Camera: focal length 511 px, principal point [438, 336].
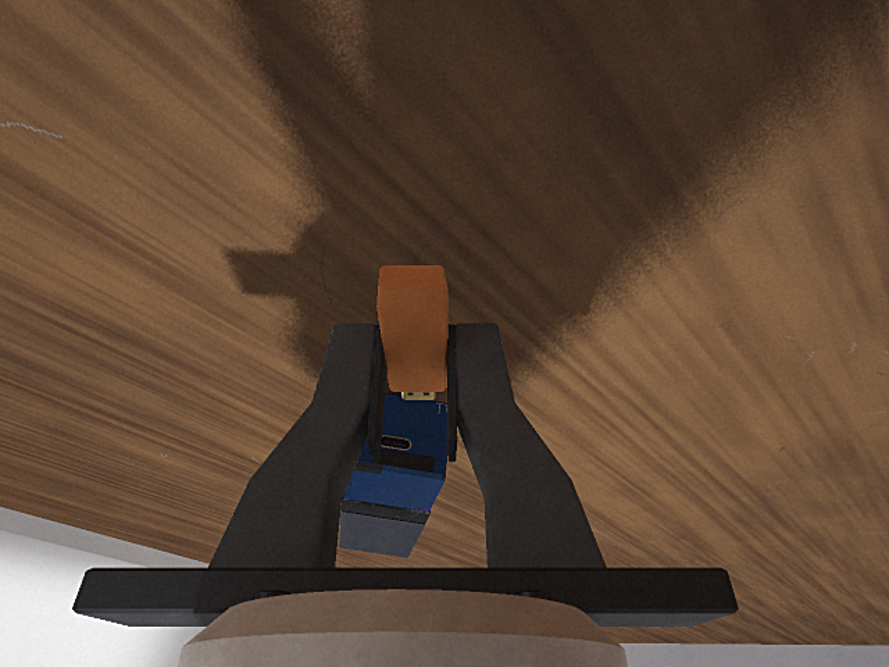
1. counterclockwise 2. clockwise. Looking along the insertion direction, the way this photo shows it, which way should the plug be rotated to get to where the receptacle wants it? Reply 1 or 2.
2
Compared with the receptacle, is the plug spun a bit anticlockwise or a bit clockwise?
anticlockwise
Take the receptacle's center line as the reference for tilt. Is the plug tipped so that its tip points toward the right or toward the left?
Its tip points toward the right.
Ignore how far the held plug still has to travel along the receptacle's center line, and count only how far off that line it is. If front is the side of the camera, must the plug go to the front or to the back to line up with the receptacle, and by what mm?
To the front, 1.6 mm.
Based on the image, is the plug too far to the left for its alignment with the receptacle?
No
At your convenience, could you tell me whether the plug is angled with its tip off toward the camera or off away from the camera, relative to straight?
Away
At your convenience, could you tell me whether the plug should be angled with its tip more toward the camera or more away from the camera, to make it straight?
Toward
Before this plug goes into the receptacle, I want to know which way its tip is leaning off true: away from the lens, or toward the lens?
Away from the lens
